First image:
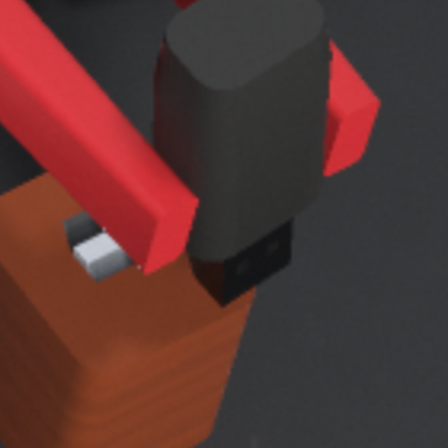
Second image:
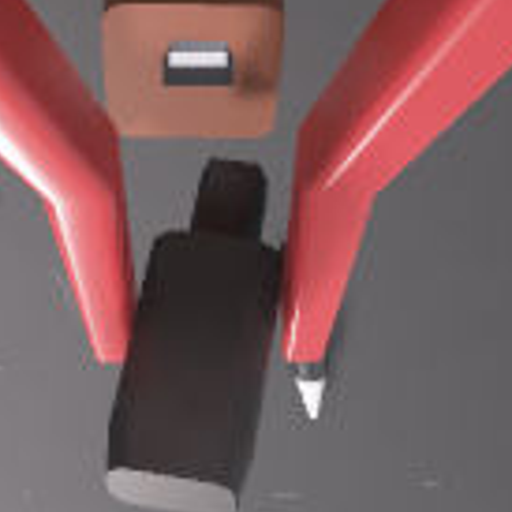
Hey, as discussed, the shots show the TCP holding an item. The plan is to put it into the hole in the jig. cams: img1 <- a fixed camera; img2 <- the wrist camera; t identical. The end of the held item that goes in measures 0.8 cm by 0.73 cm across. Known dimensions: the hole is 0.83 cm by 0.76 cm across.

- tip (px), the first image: (232, 260)
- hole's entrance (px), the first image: (109, 237)
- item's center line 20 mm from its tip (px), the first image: (238, 149)
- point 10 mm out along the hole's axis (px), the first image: (125, 175)
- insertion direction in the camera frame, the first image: [-0.05, 0.48, 0.87]
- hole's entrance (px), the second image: (198, 63)
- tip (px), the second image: (235, 178)
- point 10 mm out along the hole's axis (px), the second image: (198, 129)
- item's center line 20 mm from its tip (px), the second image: (206, 320)
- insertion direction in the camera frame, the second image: [0.02, -0.87, 0.49]
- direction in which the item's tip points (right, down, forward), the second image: [0.19, -0.85, 0.49]
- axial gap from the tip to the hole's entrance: 7.5 mm
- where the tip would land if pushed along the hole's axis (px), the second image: (233, 131)
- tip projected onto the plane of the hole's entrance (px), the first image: (218, 305)
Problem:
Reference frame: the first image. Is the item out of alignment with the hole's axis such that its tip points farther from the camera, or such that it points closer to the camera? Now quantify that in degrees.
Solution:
7.2° farther
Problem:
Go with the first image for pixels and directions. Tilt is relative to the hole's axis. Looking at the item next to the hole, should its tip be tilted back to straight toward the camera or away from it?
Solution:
Its tip should be tilted back toward the camera.
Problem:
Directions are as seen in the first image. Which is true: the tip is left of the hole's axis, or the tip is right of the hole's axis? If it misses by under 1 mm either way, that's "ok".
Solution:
right
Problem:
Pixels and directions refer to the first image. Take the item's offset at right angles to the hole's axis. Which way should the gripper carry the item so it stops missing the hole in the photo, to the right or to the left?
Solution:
It should carry it to the left.
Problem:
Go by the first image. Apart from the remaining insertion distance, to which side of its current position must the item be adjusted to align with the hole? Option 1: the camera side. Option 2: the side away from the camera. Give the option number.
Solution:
2
